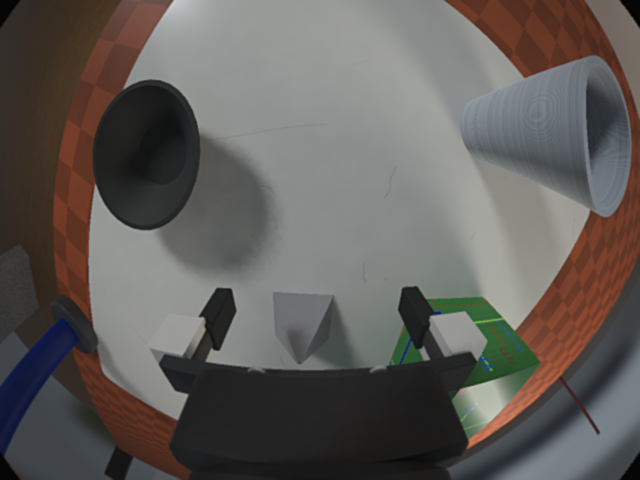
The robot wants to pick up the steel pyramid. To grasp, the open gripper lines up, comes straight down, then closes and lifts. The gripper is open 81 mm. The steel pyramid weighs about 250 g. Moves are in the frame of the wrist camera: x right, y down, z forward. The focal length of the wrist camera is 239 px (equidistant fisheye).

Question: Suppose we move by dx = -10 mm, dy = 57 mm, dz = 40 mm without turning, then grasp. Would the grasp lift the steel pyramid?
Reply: No

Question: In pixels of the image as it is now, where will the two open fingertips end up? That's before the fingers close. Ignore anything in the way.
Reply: (246, 361) and (360, 363)

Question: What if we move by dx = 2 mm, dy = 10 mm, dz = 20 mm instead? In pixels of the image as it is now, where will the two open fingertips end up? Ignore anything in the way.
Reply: (250, 308) and (390, 306)

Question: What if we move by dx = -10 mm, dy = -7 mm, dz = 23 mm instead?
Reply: (231, 277) and (370, 277)

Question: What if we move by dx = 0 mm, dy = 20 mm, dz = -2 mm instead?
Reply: (236, 338) and (398, 337)
